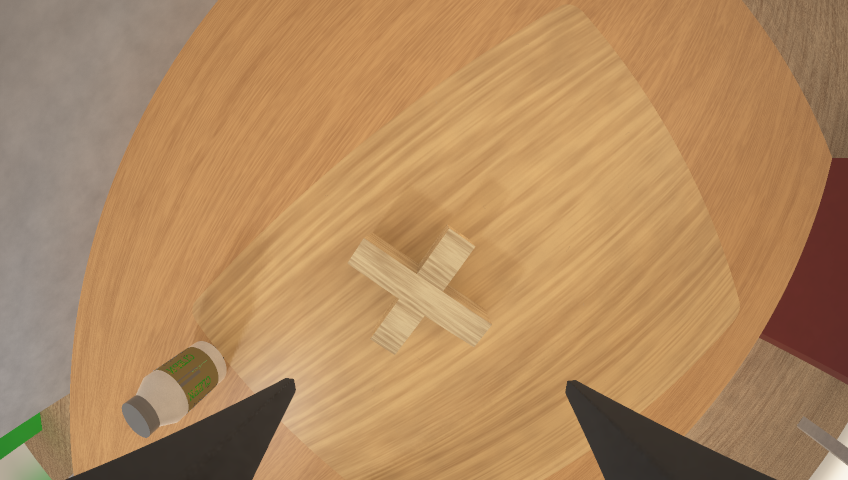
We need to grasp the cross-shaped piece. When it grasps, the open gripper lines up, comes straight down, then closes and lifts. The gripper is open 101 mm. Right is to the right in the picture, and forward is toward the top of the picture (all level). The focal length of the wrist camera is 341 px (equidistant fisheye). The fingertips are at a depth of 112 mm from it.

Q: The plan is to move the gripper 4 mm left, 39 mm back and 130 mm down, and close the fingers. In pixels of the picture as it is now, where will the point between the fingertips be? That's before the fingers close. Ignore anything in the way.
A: (425, 342)

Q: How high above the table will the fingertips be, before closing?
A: 8 mm

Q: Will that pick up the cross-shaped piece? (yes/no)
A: no
